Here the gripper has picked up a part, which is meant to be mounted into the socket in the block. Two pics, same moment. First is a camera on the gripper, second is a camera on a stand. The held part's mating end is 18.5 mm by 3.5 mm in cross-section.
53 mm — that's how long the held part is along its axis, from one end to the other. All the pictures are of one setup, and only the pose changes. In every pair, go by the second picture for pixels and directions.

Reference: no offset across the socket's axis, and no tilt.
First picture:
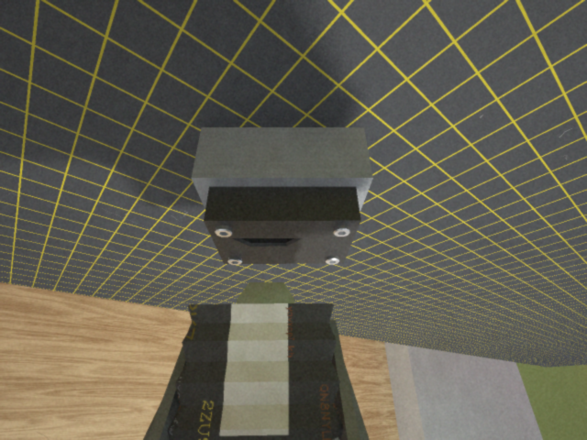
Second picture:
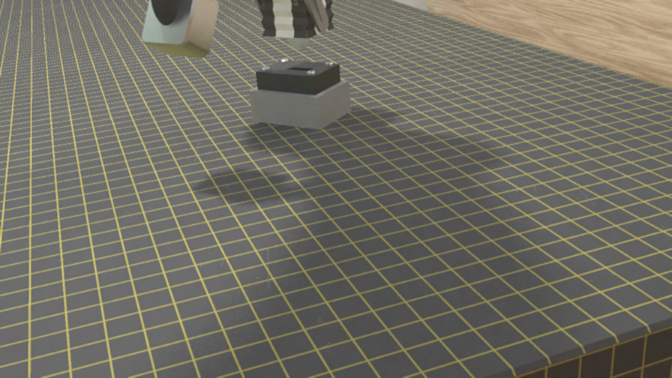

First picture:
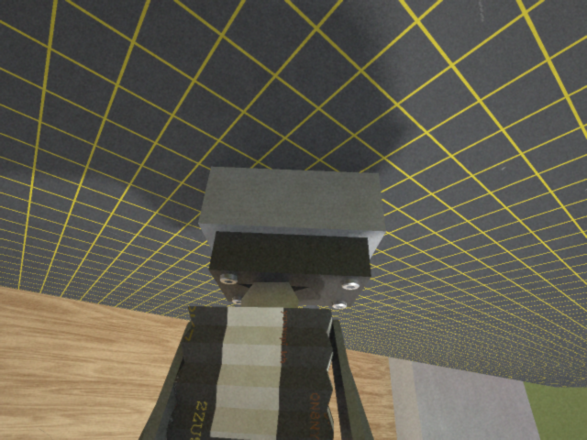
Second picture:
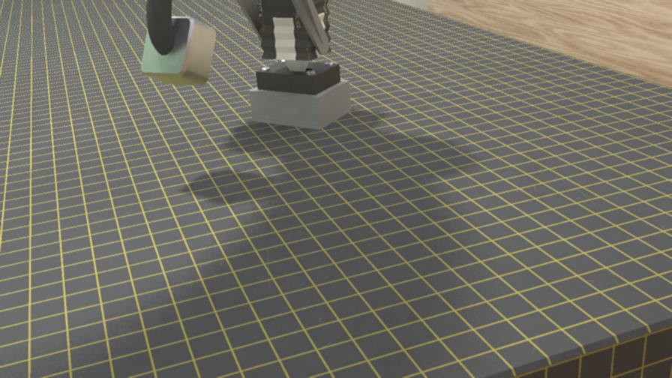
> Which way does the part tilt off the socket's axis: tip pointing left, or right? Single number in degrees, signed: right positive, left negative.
-1.5

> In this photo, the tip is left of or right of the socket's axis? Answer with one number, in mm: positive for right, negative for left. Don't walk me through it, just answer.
-3

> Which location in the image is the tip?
[298, 70]

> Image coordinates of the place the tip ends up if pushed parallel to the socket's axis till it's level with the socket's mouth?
[298, 71]

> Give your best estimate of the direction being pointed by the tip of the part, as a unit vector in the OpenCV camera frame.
[0.05, 0.93, 0.36]

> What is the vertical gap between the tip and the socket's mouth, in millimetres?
0

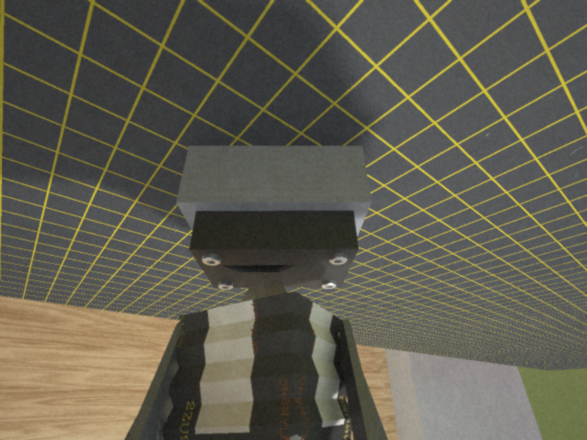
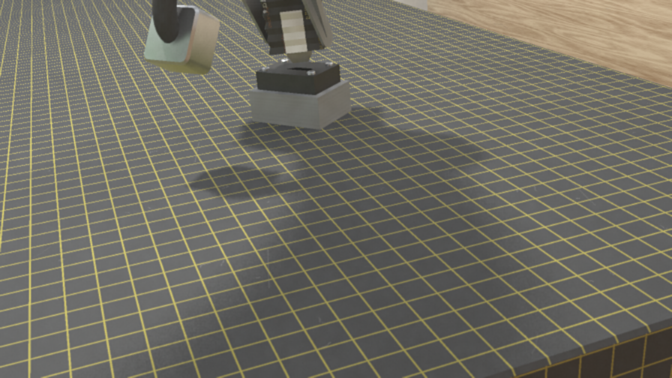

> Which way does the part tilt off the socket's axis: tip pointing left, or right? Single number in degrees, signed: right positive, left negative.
2.7

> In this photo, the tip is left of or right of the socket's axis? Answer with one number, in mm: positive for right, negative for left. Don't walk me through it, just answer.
-1

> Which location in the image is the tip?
[300, 61]

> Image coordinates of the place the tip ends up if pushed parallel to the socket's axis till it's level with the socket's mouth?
[301, 68]

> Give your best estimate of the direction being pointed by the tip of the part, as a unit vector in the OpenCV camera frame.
[0.12, 0.90, 0.41]

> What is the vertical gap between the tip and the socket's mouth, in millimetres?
5
